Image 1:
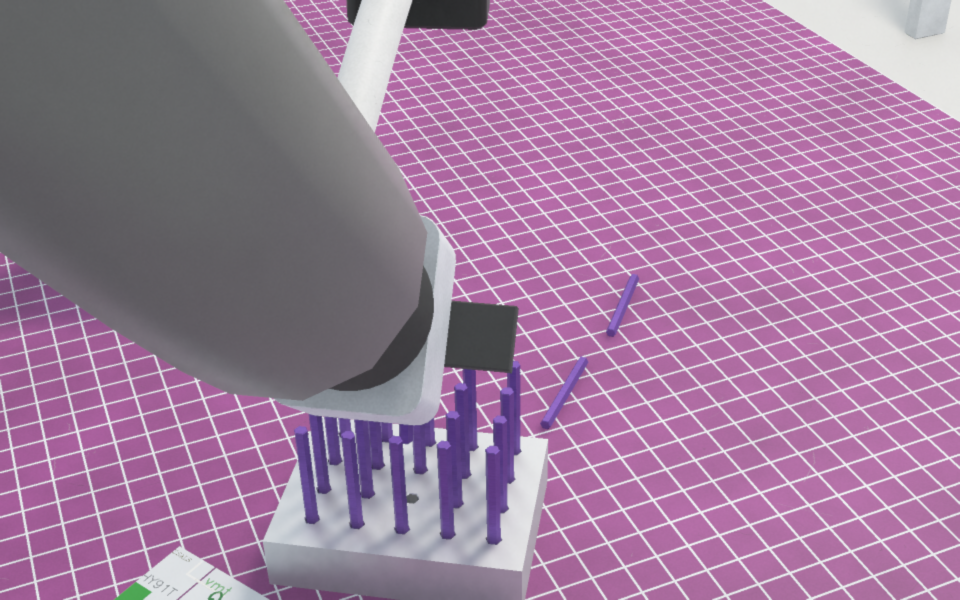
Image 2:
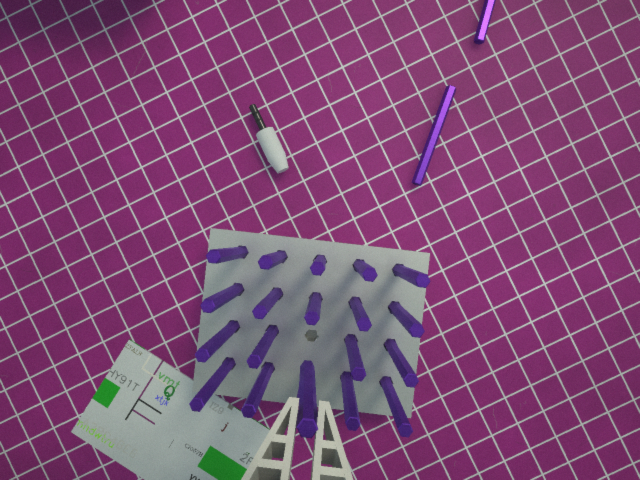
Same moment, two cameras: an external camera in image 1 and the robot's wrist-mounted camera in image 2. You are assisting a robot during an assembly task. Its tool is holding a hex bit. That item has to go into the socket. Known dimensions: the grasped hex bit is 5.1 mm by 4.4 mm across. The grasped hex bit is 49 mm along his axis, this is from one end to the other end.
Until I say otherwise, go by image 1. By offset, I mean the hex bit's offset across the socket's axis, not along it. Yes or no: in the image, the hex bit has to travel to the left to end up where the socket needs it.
No
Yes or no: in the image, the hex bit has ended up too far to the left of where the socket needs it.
Yes
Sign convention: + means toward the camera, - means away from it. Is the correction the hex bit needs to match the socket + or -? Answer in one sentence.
The correction is -.
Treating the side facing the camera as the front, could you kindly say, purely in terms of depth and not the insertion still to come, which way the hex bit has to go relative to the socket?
Toward the back
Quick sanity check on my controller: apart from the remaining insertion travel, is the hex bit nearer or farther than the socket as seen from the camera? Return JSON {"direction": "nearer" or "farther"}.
{"direction": "nearer"}
